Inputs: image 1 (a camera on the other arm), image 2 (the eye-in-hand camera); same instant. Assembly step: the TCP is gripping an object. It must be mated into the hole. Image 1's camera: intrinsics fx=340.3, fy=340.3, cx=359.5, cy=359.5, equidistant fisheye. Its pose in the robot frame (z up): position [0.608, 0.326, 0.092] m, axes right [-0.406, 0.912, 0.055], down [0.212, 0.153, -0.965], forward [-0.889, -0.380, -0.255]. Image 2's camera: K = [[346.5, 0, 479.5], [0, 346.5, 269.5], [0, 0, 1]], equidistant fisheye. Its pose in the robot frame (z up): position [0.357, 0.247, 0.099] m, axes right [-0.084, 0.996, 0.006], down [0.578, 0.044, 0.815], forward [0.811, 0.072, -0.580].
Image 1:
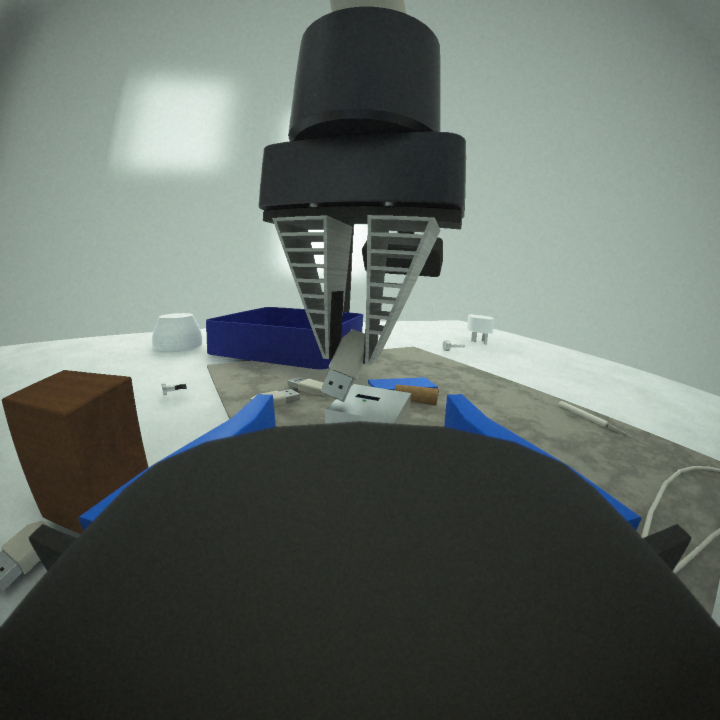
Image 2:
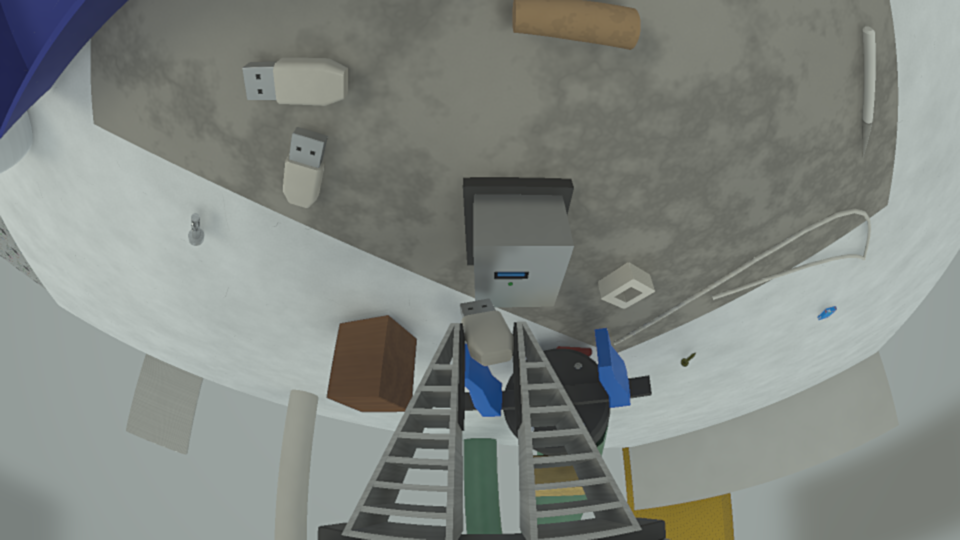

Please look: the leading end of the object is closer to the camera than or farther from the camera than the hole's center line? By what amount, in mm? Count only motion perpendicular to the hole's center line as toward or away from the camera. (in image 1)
closer, 10.3 mm

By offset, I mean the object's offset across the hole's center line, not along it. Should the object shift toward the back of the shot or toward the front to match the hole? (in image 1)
Toward the back

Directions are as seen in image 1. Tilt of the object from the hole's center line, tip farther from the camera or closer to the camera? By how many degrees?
closer, 27 deg

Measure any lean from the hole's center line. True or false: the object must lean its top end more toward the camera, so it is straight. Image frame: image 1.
True

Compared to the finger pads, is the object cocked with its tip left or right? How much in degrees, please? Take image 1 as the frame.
left, 12 deg

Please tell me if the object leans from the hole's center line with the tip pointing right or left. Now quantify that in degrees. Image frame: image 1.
left, 21 deg

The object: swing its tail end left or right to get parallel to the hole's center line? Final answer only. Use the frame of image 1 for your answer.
left
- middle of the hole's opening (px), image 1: [367, 397]
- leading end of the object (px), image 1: [331, 396]
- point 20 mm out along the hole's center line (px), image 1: [370, 359]
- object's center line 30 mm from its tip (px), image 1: [357, 341]
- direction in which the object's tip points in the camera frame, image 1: [-0.40, 0.89, -0.21]
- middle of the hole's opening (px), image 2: [511, 275]
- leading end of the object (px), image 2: [475, 305]
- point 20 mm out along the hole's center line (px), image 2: [514, 326]
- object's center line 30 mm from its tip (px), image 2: [493, 349]
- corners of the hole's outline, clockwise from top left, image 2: [494, 271], [529, 271], [527, 279], [493, 279]
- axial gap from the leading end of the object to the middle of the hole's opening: 3.3 mm
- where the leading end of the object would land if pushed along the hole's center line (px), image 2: [475, 298]
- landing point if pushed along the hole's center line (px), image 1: [331, 403]
